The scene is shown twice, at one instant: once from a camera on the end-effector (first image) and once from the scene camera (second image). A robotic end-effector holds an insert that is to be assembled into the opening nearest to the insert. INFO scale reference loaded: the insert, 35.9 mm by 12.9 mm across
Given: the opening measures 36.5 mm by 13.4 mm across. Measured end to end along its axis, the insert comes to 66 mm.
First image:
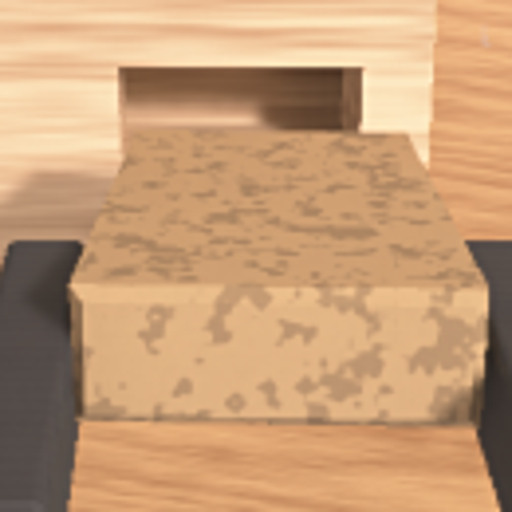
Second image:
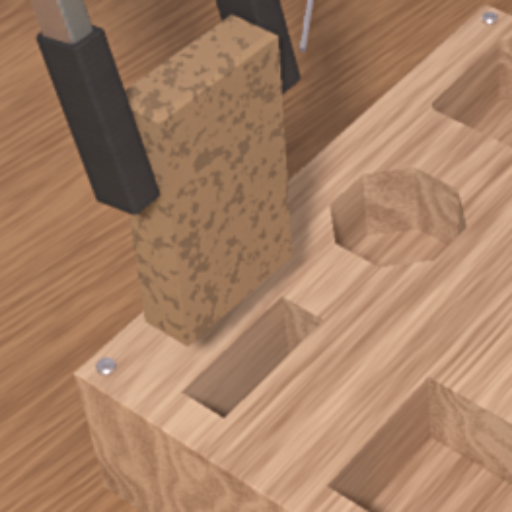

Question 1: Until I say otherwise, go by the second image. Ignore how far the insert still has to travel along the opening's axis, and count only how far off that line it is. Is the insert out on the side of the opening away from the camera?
Yes
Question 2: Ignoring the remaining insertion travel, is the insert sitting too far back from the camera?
Yes.
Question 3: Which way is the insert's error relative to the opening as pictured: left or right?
Left
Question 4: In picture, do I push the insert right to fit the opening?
Yes
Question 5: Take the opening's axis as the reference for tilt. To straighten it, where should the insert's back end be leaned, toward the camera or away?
It should be leaned toward the camera.
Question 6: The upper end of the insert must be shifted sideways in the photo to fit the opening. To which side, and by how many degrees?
Left, 2°
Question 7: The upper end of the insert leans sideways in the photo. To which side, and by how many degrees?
Right, 2°
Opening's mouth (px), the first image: (240, 110)
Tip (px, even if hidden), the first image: (269, 176)
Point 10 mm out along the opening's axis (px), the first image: (244, 123)
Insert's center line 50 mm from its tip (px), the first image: (274, 299)
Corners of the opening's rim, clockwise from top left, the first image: (118, 66), (363, 66), (360, 154), (119, 155)
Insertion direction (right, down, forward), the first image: [-0.02, -0.28, 0.96]
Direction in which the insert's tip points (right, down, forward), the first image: [0.04, -0.28, 0.96]
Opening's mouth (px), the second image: (253, 355)
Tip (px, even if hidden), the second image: (220, 291)
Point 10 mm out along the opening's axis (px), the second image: (249, 328)
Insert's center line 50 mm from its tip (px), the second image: (202, 124)
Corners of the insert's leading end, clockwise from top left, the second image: (153, 324), (251, 242), (285, 260), (187, 345)
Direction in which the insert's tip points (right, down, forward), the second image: [0.00, 0.76, 0.65]
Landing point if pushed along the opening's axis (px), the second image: (231, 354)
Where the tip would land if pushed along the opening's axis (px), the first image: (259, 141)
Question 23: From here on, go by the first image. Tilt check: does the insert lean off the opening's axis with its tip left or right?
Right
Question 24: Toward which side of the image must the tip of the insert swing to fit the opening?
Left
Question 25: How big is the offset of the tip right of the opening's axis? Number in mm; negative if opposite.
2.8
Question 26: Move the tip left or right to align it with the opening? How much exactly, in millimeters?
Left, 2.8 mm
